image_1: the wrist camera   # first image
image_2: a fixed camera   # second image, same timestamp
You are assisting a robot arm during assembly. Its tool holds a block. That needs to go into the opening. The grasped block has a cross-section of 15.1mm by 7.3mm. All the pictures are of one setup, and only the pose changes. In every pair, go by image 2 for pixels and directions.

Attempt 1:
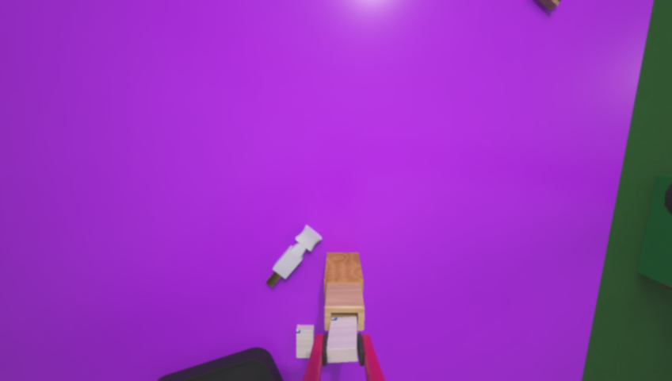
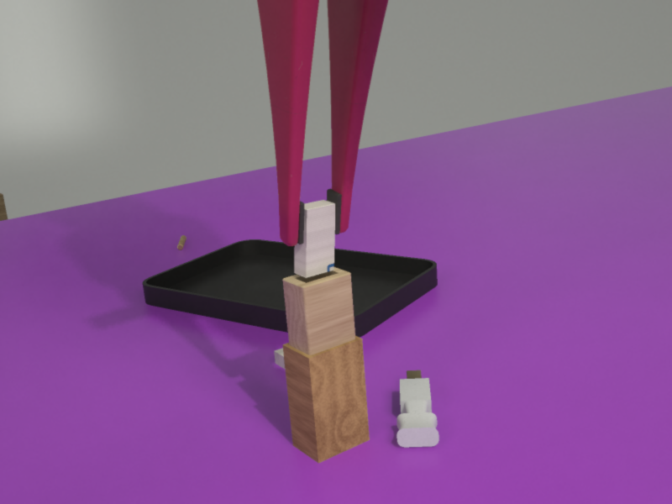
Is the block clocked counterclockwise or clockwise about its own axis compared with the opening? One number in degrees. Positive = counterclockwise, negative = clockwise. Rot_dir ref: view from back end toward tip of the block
6
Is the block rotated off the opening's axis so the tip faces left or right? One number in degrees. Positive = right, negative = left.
-6
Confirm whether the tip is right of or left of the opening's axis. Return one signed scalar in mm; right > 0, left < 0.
-1

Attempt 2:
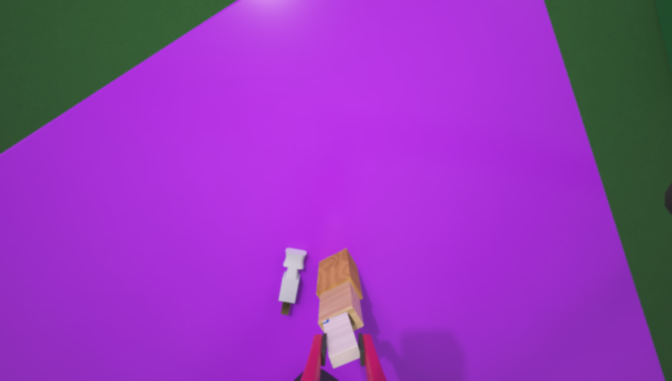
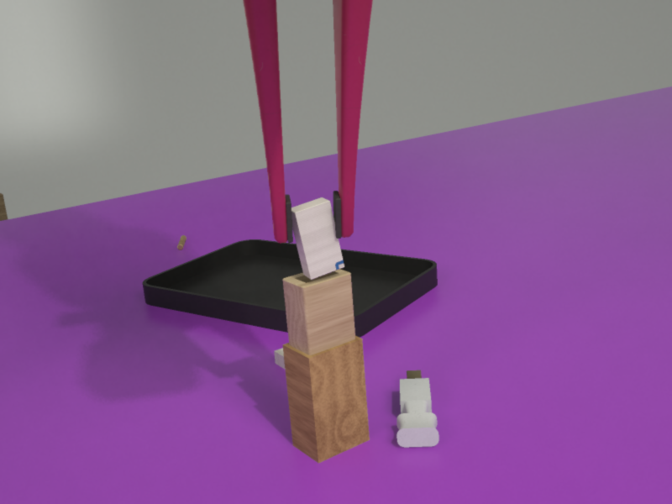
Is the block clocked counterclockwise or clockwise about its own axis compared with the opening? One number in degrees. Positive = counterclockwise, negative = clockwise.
-11
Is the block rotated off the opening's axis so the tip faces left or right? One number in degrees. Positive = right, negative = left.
8
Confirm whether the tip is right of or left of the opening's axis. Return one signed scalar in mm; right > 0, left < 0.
3

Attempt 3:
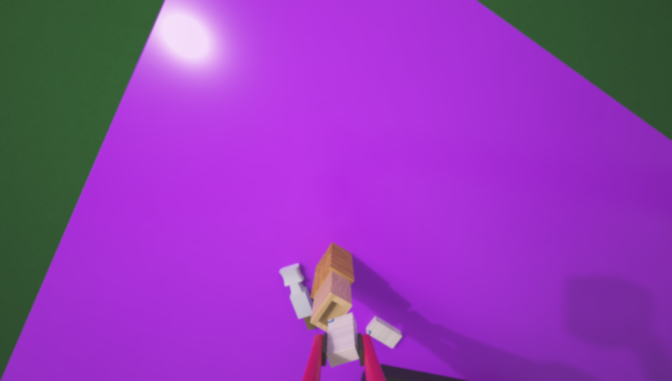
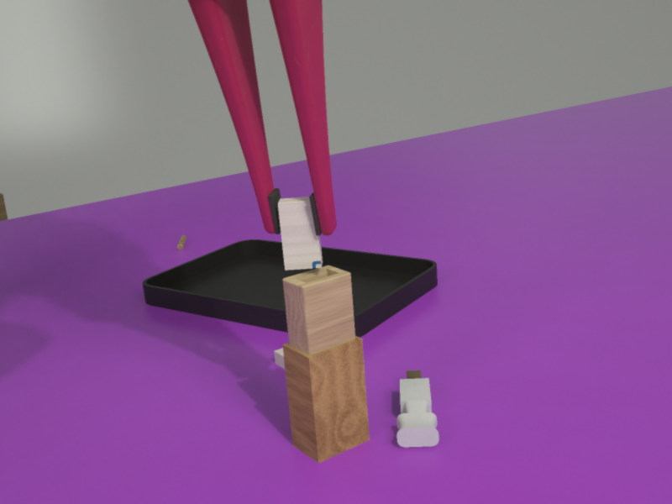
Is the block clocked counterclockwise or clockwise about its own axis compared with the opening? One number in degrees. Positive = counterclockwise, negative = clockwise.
-38
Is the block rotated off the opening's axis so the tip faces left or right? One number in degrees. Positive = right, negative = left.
0
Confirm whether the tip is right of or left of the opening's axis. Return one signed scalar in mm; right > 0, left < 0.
-5

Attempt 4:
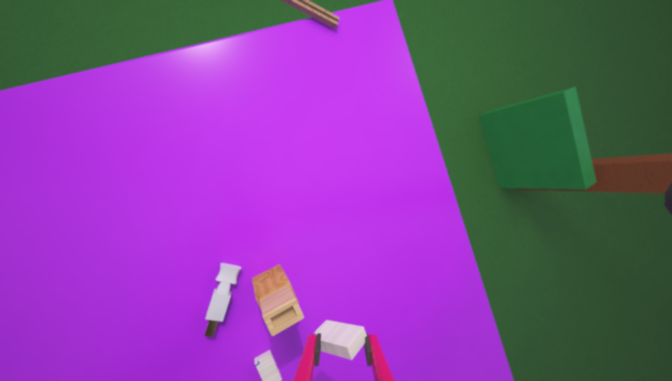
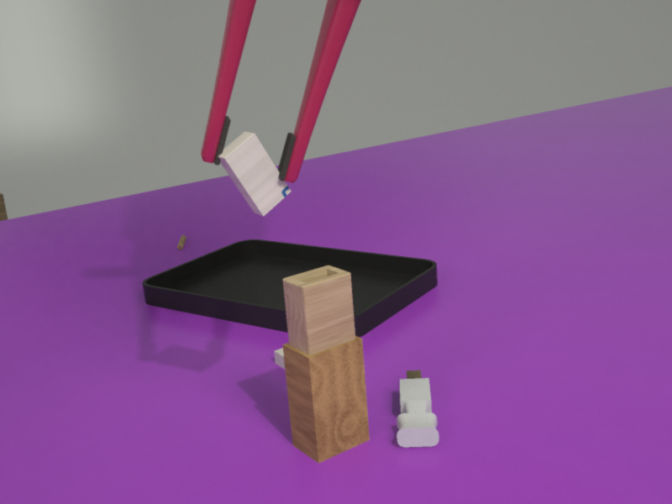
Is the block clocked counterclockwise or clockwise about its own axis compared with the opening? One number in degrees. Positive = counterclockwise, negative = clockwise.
-2
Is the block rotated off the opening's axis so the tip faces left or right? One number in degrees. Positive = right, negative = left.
24
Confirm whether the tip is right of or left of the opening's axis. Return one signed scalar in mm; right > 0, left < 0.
-15

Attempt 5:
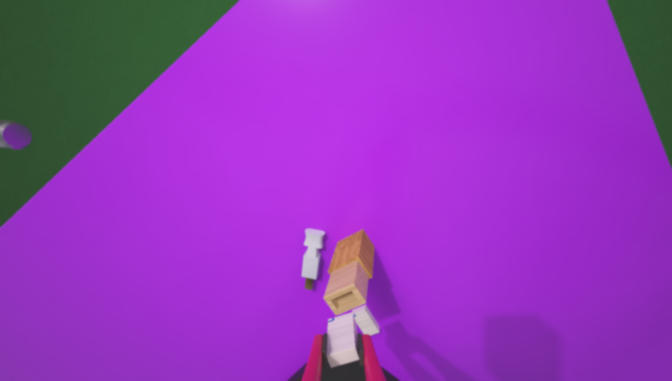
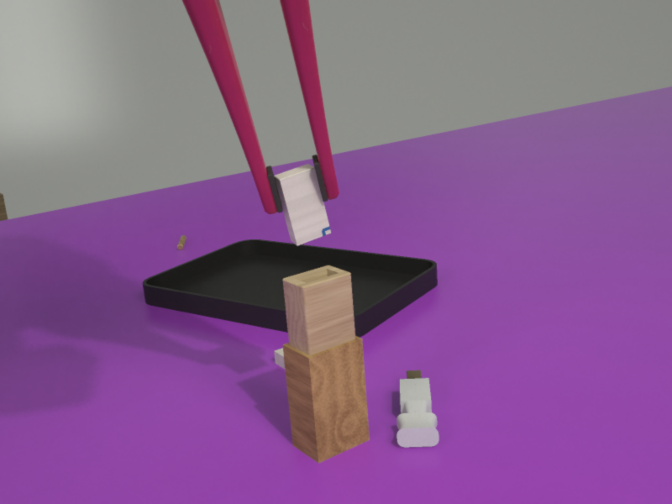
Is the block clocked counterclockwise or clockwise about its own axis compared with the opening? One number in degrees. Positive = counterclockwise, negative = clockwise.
-14
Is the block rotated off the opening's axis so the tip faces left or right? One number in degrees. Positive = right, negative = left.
9
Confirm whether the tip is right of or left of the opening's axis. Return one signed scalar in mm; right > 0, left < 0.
-1

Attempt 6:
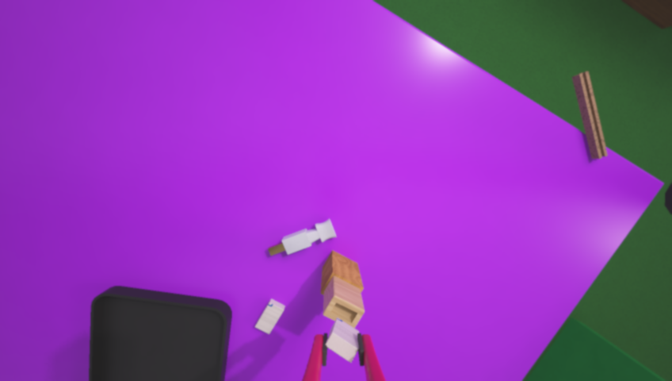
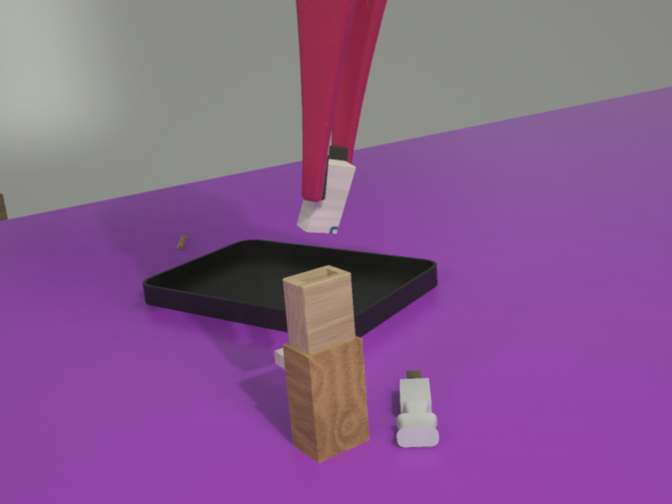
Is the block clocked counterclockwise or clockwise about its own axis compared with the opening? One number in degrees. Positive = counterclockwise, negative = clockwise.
-1
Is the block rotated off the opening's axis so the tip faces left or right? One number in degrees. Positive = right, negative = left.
-20
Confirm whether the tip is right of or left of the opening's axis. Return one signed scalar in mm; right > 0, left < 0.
2
